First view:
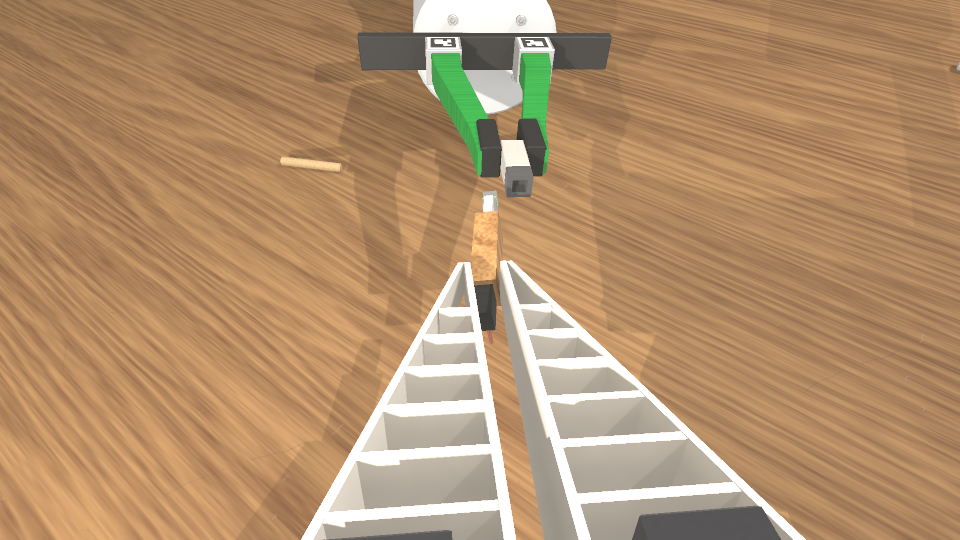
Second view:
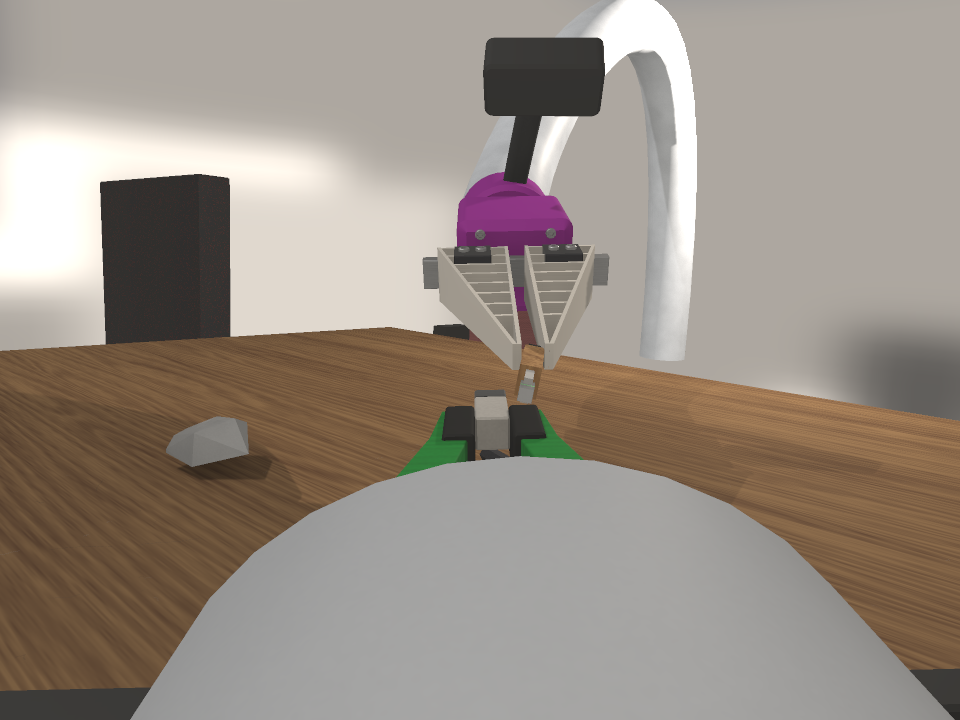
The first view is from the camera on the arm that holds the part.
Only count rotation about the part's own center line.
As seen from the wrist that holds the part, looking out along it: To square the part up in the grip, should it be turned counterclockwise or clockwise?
clockwise
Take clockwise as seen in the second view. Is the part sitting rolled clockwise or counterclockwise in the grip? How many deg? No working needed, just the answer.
clockwise, 12°
